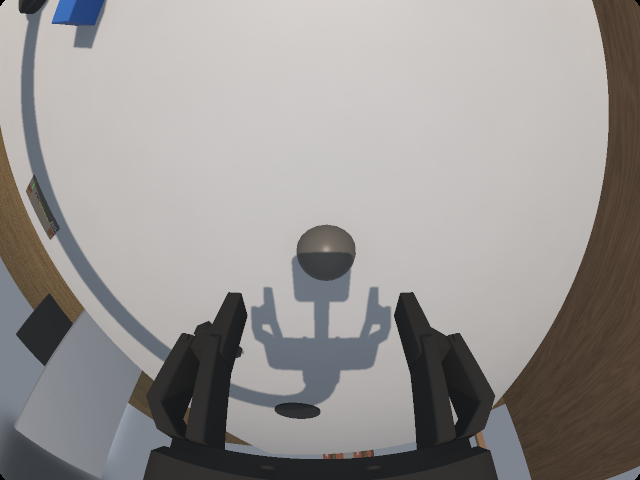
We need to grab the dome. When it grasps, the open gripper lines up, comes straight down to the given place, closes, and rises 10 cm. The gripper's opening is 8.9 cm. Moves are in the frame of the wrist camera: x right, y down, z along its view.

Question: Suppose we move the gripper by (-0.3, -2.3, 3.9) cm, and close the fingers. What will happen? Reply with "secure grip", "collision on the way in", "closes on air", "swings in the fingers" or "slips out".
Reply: closes on air

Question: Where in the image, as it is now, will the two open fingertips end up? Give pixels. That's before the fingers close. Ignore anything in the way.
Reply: (255, 260) and (378, 260)

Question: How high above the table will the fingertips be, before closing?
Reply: 3.0 cm
